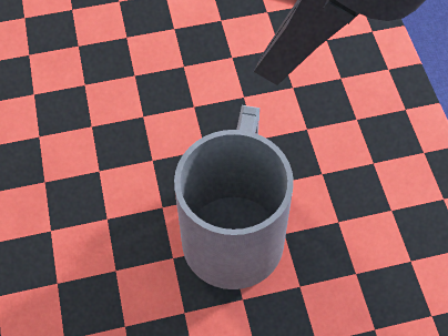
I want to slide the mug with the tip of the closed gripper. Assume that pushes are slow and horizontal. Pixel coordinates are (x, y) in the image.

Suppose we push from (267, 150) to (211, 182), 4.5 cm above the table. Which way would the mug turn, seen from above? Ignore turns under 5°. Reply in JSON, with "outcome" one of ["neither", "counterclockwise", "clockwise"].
{"outcome": "counterclockwise"}
